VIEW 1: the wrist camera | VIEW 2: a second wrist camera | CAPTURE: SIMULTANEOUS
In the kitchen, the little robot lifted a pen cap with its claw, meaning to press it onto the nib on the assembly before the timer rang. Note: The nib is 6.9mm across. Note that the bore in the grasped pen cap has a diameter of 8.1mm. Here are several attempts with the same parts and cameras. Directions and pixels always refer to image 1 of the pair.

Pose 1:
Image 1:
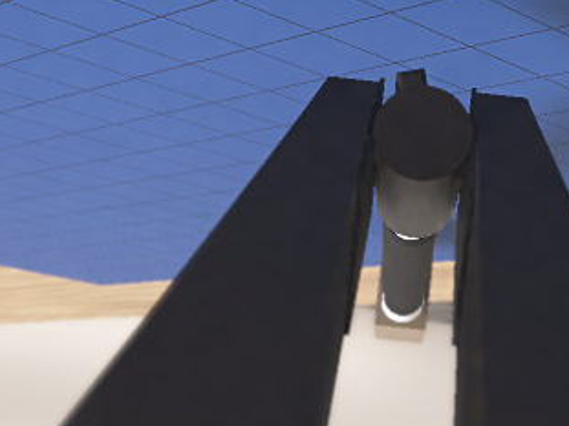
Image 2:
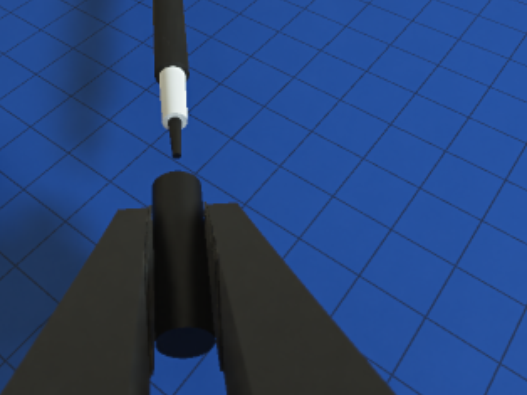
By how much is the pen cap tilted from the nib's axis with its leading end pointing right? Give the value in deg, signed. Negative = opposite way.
0.0

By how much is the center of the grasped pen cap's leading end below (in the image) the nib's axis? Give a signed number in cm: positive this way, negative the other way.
+0.5

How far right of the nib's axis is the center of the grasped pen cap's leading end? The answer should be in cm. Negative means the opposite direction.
0.0

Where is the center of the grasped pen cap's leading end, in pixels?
(415, 198)

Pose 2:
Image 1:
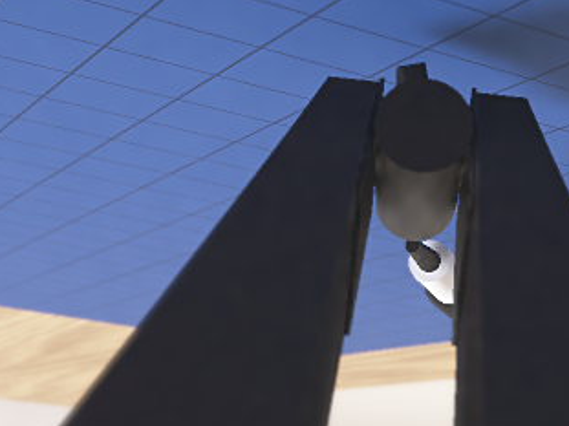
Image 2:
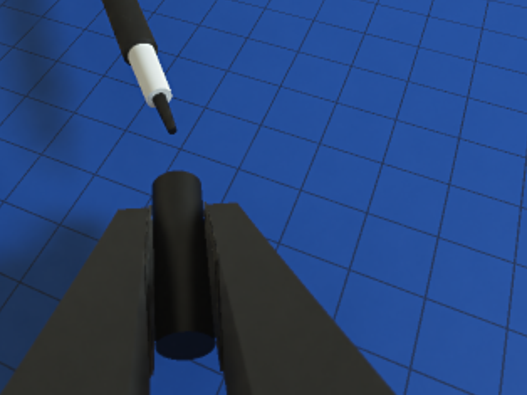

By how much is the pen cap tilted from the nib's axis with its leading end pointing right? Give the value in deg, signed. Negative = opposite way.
-14.5

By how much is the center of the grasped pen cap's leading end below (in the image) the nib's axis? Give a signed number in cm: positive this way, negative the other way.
-0.3

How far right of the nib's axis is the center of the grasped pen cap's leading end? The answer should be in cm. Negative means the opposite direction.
+0.3

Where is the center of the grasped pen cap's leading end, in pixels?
(415, 202)

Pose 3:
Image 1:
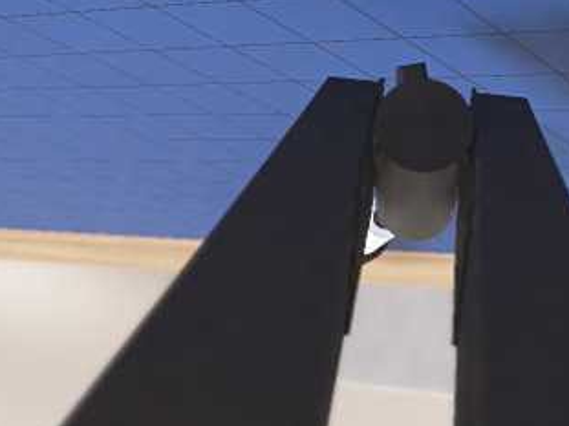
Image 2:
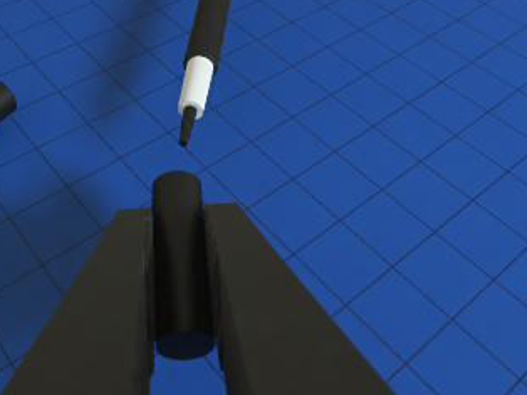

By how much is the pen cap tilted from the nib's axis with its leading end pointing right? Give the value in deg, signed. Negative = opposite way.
+11.8

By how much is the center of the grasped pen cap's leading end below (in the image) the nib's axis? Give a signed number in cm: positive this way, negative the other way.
+0.2

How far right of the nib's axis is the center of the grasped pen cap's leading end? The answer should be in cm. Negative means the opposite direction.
-0.1

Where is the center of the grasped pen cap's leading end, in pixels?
(415, 202)
